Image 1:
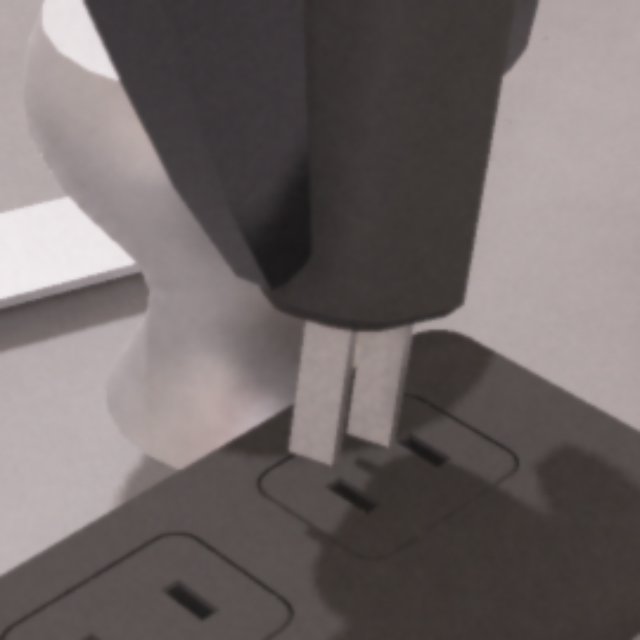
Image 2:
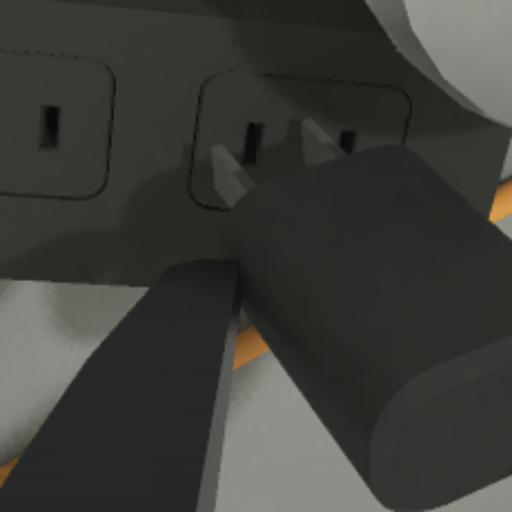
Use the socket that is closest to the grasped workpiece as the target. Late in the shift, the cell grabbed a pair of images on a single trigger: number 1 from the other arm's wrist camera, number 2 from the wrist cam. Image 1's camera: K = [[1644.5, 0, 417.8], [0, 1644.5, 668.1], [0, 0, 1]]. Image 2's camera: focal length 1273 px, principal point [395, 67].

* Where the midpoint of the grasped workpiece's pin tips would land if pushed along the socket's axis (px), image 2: [261, 129]
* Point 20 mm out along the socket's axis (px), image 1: [388, 339]
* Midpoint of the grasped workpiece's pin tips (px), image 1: [342, 450]

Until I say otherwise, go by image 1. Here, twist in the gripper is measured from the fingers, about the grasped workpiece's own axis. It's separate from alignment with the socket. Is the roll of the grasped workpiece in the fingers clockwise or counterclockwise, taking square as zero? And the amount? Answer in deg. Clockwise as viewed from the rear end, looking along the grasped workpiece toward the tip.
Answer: Counterclockwise, 2°

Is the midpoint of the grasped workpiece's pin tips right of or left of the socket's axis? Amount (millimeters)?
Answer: Left, 5.8 mm

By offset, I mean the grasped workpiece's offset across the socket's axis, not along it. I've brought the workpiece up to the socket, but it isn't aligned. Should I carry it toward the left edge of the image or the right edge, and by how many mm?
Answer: The right edge, 5.8 mm
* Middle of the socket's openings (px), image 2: [299, 149]
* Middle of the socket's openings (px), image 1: [389, 472]
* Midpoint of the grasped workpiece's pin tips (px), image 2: [262, 151]
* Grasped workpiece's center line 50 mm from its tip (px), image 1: [404, 22]

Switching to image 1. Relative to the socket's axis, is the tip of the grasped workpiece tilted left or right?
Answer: Left

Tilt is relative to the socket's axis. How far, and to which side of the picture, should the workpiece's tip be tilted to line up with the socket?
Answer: 9° to the right
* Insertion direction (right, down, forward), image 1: [-0.01, 0.70, 0.72]
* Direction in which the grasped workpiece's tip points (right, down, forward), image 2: [-0.48, -0.40, 0.78]

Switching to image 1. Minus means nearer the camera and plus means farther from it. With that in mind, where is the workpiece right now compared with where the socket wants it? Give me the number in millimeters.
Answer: -2.0 mm

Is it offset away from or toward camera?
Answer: Toward
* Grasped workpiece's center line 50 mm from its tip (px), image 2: [462, 376]
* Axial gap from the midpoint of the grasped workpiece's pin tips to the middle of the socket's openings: 5.1 mm

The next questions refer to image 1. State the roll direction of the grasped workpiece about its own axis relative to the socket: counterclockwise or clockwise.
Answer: Counterclockwise

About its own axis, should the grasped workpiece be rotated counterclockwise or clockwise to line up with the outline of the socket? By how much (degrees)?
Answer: Clockwise, 11°

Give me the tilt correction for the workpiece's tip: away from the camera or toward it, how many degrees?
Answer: Away from the camera, 21°
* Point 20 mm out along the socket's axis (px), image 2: [308, 242]
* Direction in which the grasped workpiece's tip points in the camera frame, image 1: [-0.16, 0.90, 0.42]
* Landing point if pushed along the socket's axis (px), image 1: [343, 482]

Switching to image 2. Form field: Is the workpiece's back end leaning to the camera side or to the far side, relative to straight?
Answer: The back end leans 4° to the camera side.

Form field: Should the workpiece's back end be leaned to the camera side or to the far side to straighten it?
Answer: The back end should be leaned 4° to the far side.
